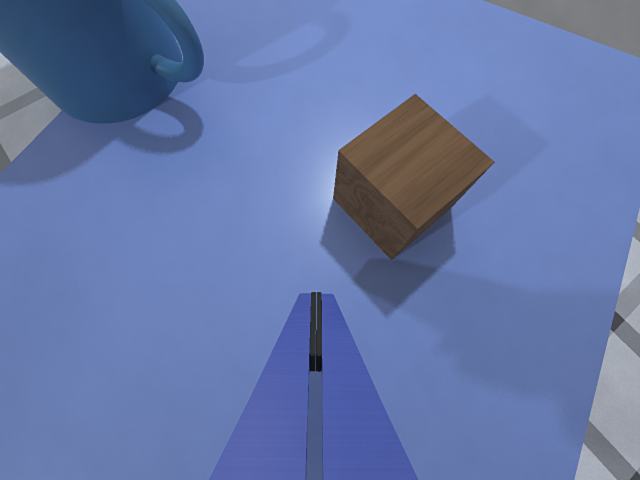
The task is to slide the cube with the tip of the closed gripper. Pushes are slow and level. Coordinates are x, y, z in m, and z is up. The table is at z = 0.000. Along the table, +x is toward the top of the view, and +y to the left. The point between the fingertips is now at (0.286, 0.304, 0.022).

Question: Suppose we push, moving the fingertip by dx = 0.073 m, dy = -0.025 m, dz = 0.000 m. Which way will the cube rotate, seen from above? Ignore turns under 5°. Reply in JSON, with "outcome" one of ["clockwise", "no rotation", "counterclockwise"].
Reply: {"outcome": "clockwise"}

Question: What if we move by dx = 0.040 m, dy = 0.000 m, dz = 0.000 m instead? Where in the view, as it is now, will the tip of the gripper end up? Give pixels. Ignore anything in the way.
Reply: (316, 214)
